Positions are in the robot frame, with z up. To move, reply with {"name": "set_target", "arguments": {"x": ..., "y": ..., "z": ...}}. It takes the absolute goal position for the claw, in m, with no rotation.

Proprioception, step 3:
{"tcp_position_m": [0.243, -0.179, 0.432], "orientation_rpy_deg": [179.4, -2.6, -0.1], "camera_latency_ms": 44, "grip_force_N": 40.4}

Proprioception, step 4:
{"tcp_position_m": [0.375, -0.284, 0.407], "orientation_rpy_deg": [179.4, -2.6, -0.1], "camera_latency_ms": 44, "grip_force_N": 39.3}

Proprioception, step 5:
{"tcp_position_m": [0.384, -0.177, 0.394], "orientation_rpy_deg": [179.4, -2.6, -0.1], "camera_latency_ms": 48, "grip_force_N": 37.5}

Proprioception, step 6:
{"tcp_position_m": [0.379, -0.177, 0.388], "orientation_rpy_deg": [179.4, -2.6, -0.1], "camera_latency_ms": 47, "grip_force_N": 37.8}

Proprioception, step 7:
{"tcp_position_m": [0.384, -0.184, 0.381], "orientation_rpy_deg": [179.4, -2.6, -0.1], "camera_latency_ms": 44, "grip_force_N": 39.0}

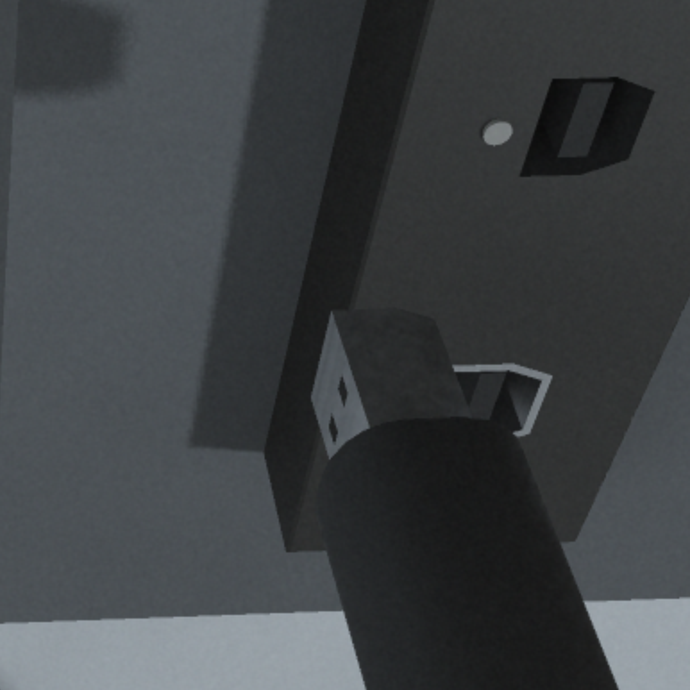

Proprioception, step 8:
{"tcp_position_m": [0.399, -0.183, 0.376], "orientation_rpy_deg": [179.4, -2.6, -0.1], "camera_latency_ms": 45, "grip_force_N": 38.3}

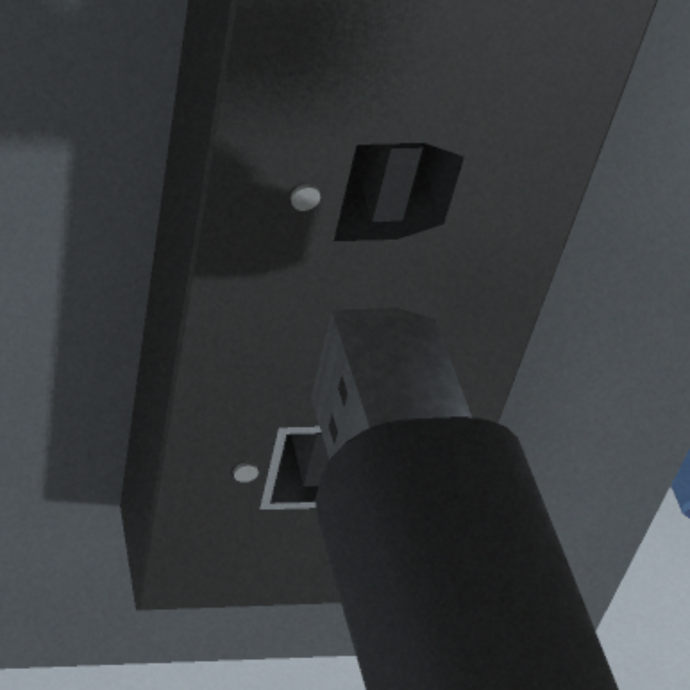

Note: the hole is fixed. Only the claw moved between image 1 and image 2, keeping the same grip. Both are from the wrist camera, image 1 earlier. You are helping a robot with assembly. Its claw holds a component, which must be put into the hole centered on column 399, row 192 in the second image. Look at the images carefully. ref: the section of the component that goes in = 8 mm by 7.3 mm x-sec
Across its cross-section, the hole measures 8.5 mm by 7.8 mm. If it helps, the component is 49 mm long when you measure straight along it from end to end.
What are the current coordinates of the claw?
[0.399, -0.183, 0.376]
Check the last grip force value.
38.3 N
